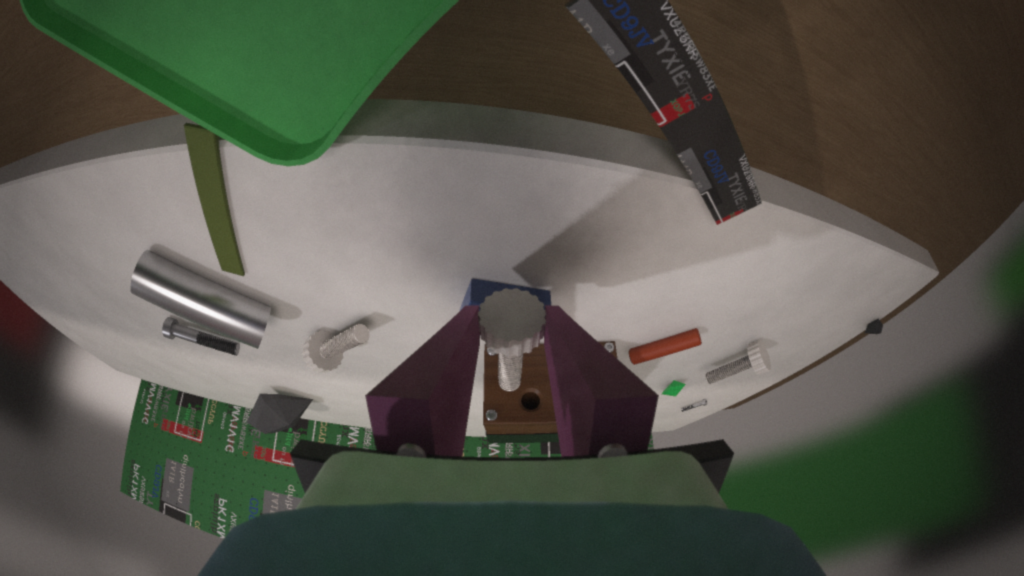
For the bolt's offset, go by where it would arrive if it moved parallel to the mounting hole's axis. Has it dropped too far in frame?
No
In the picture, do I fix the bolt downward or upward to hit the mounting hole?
Fix it downward in the picture.
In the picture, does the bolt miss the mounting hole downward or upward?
It misses upward in the picture.
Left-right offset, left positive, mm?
13.1 mm
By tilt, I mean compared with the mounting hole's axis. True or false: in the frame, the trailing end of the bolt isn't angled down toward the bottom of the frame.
True
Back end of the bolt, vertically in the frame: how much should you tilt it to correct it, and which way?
10.8°, down
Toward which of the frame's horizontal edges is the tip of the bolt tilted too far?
Toward the bottom edge
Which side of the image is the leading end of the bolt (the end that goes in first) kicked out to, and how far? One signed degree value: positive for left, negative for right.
1.6°
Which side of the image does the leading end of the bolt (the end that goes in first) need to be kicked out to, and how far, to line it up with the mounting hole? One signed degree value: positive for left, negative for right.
-1.6°
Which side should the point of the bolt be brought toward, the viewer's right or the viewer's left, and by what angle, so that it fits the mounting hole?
The viewer's right, 1.6°
